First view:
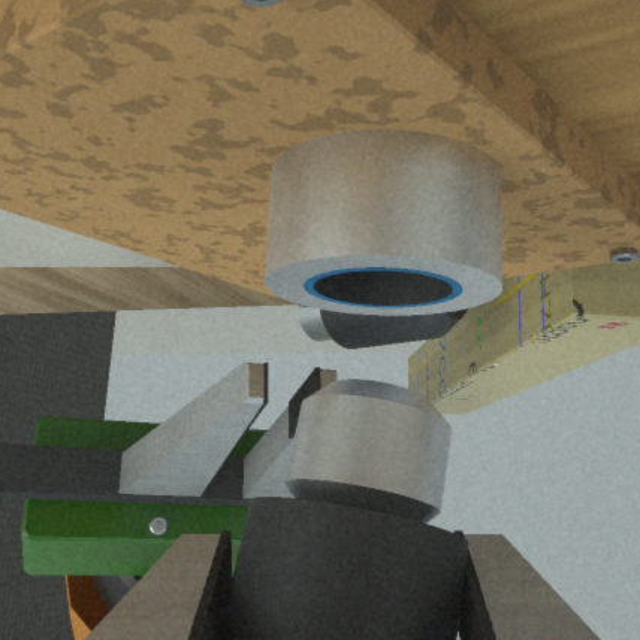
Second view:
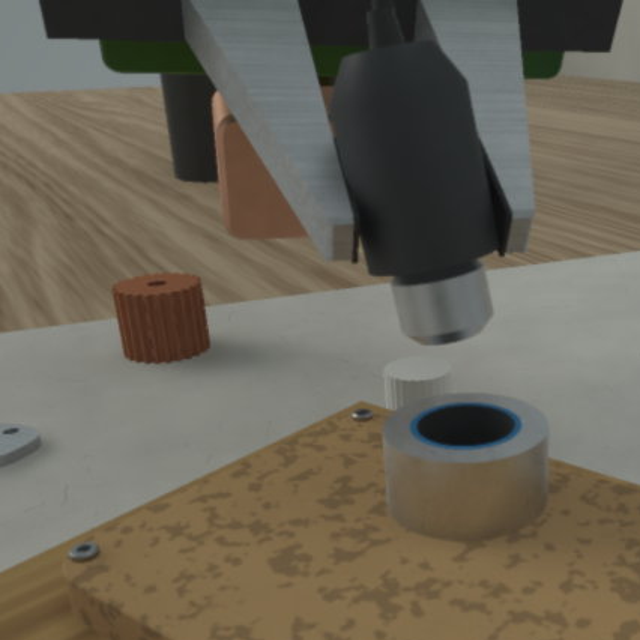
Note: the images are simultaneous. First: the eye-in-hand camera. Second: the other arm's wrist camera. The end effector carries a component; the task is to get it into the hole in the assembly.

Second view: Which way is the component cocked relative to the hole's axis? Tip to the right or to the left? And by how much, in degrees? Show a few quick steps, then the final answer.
Tip at [450, 335]
30 mm back along its center line: [413, 166]
If it were straight, that would be at [445, 165]
The difference has a component of 31.7 px to the left
At about 5.97 px/mm, that's 31.7 / 5.97 = 5.3 mm
Its rear end leans asin(5.3 / 30) = 10° that way, so its tip points to the right
=> 10° right
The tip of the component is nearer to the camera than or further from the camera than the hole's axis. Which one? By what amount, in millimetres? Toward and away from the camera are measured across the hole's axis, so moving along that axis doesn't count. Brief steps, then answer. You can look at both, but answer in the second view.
The second view: tip at [450, 335], hole at [465, 424]
The first view: tip at [379, 396], hole at [382, 289]
Let g be the gap along the axis, d the offset away from the second view's camera, and s the offset to the right in the second view
s ≈ -2.3 mm
In the second view it looks 16.2 mm out along the axis: 0.91 g + 0.42 d = 16.2
In the first view it looks 12.1 mm out along the axis: 0.97 g - 0.24 d + 0.07 s = 12.1
Solving: g = 14.4 mm, d = 7.3 mm
=> 7.3 mm further
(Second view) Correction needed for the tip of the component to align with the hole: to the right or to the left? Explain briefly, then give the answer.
Tip at [450, 335], hole at [465, 424]
Gap along the axis ≈ 14.5 mm
Pushed straight in, it lands at [453, 408]
Its miss has a component of 12.3 px to the left
Scale that way ≈ 5.47 px/mm
Offset = 12.3 / 5.47 = 2.2 mm
=> Right
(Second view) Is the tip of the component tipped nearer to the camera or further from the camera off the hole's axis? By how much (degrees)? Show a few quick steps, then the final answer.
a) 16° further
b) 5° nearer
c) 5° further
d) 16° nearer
If it were straight, the component would be seen about 71° from end-on
It's seen about 76° from end-on
Its rear end leans 76 - 71 = 5° further from the camera, so its tip points nearer to the camera
=> b
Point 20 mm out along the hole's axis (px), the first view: [378, 450]
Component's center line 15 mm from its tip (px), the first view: [356, 532]
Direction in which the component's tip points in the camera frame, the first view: [0.18, -0.90, 0.39]
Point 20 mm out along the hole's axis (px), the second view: [463, 318]
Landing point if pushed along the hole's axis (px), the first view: [382, 272]
